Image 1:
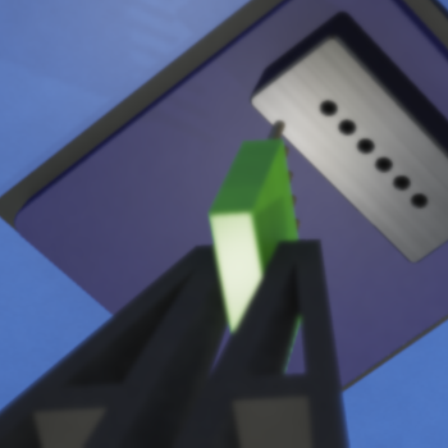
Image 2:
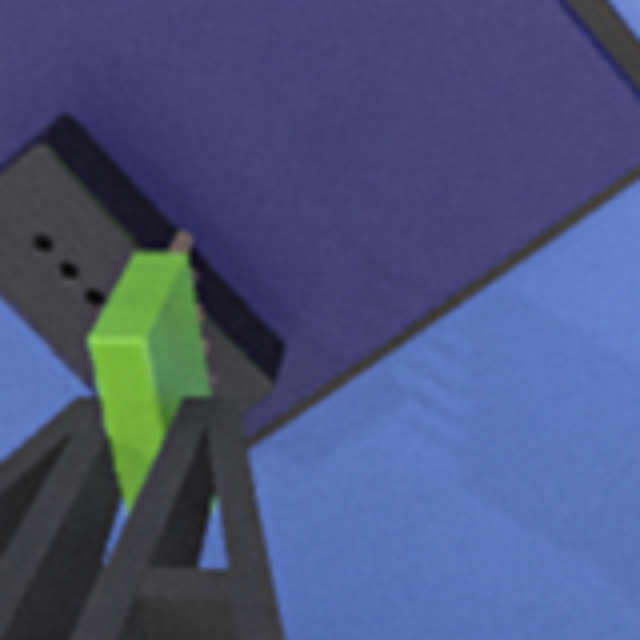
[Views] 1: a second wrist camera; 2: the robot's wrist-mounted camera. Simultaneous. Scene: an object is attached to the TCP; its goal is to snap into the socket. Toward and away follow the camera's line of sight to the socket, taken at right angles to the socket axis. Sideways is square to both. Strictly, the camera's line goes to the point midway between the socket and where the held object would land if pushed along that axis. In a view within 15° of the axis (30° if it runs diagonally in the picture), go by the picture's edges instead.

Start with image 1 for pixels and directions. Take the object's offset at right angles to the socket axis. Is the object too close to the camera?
No.
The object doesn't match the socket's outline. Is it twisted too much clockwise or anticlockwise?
clockwise
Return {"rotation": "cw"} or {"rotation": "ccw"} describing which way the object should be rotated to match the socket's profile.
{"rotation": "ccw"}
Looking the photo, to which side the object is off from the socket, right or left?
Left
